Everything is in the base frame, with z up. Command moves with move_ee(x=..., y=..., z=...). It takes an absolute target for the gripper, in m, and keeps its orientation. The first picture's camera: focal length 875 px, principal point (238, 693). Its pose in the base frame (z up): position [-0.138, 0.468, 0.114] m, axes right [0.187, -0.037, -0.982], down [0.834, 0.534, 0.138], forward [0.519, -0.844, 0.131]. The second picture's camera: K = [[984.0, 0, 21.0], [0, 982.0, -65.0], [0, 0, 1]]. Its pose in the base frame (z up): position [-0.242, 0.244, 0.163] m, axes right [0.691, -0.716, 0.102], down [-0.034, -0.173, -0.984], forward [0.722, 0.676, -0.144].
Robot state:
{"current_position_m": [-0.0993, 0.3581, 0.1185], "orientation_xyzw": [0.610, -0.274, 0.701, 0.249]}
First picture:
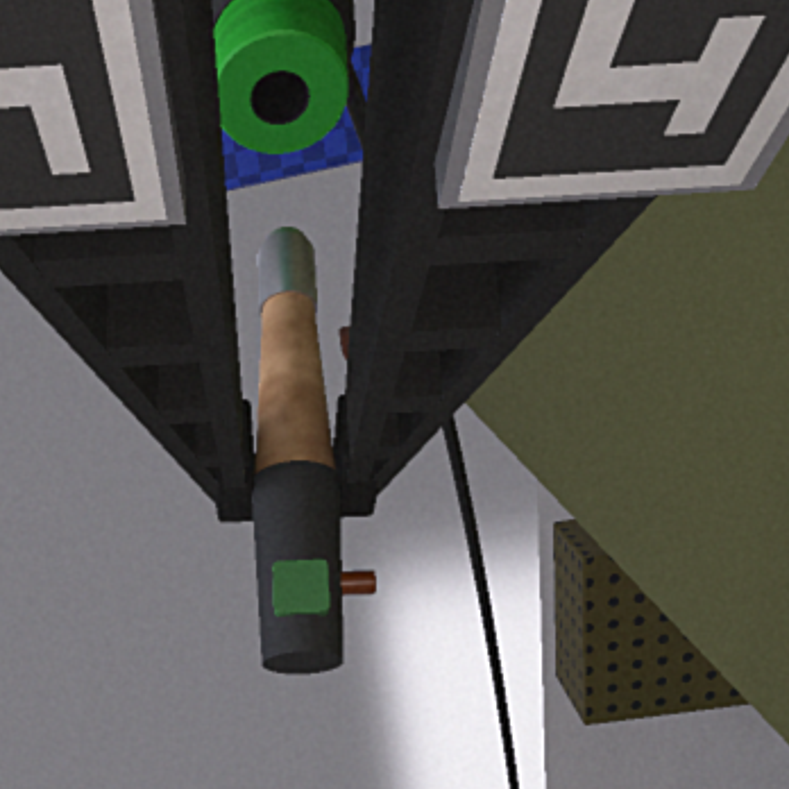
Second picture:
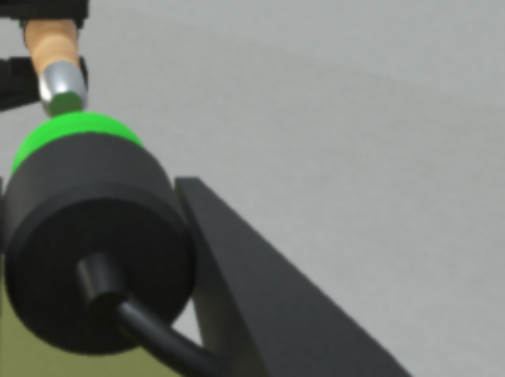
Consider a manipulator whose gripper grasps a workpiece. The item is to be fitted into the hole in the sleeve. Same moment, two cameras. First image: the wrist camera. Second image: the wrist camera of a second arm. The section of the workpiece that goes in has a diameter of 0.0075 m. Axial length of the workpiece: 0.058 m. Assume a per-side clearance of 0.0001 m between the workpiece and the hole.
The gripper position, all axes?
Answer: [-0.0993, 0.3581, 0.1185]
